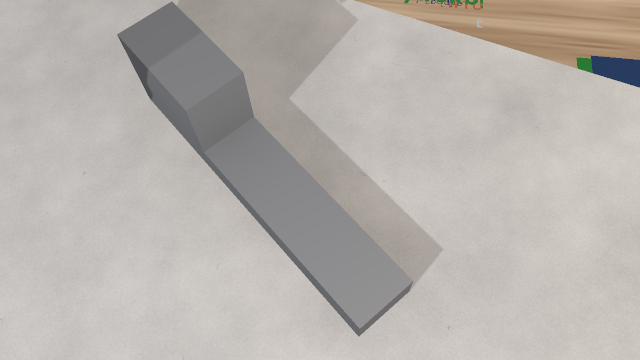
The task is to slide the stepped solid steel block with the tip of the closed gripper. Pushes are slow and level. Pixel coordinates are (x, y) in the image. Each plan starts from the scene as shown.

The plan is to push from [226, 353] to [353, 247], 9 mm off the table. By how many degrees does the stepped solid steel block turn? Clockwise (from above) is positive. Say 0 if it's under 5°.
-19

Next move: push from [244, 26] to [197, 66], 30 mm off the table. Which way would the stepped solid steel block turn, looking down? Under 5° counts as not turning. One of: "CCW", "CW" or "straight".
CCW

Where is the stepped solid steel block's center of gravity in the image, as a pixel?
[231, 134]

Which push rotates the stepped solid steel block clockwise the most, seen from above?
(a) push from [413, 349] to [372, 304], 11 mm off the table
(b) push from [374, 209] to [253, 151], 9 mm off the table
(b)
